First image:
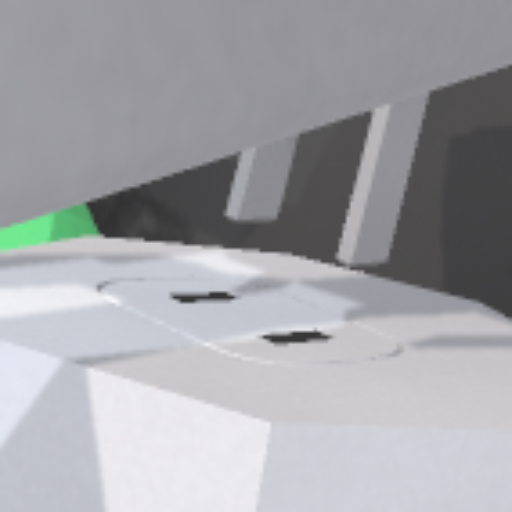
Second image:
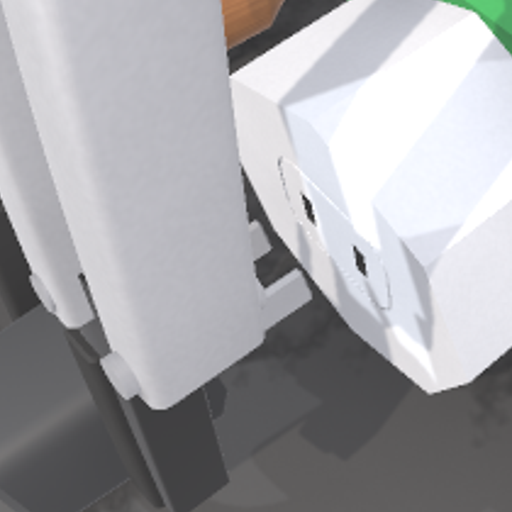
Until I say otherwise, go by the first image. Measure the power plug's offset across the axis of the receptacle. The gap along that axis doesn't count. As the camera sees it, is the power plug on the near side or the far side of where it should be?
the near side
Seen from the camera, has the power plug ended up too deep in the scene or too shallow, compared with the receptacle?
Too shallow
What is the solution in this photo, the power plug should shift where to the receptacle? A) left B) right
A
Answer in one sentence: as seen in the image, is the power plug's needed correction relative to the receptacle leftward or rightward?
Its needed correction is leftward.
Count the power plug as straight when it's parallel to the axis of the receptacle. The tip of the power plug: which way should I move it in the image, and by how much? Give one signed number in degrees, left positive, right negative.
-4°
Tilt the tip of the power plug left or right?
Right
